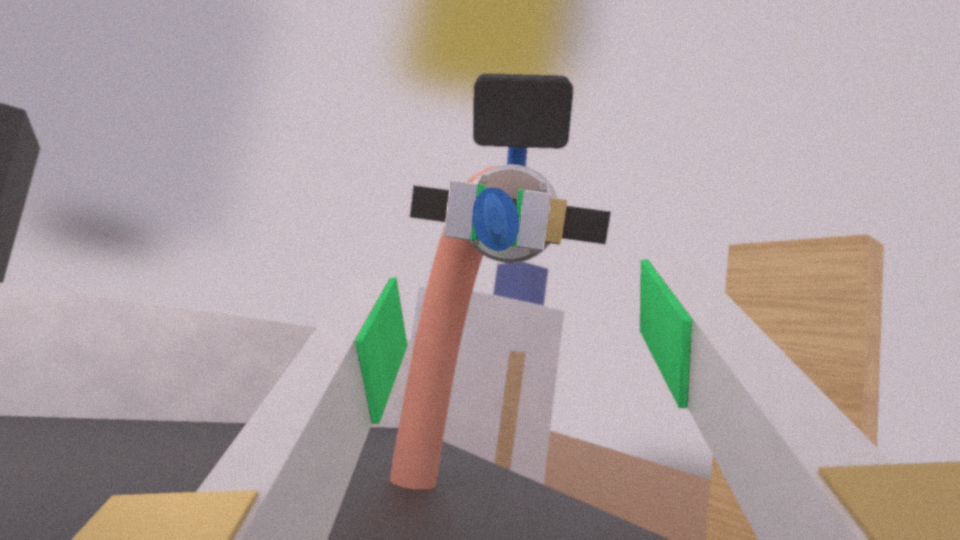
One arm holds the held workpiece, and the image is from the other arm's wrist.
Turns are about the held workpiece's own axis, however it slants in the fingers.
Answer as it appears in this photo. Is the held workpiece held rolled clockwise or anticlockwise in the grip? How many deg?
19° anticlockwise
